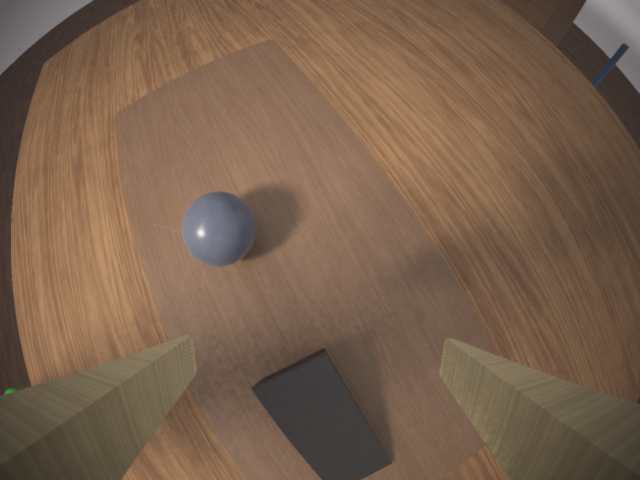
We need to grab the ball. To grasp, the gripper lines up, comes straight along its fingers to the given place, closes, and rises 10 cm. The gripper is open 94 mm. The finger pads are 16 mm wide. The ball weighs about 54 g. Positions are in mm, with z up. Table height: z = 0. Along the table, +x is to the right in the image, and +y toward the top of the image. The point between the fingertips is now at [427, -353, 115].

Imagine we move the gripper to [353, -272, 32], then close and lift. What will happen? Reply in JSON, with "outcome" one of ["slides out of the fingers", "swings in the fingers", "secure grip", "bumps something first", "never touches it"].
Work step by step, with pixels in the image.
Open fingertips: [162, 229] and [279, 229]
Their height above the table: 32 mm
Way in: clear.
The fingers overlap it by 24 mm from their tips.
Width at the pads: 54 mm
Once gripped, the pads press on it about 10° from head-on.
Weight: about 54 g
Center of mass: [218, 229]
The pads can hold that.
Answer: {"outcome": "secure grip"}

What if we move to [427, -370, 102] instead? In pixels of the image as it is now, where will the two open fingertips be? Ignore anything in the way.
[206, 390] and [430, 393]

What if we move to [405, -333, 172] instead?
[41, 268] and [458, 285]

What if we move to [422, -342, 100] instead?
[198, 325] and [415, 329]

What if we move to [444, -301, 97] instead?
[252, 238] and [450, 240]

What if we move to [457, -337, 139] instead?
[257, 313] and [539, 302]

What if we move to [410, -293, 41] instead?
[222, 253] and [364, 255]

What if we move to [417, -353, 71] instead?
[210, 346] and [389, 351]
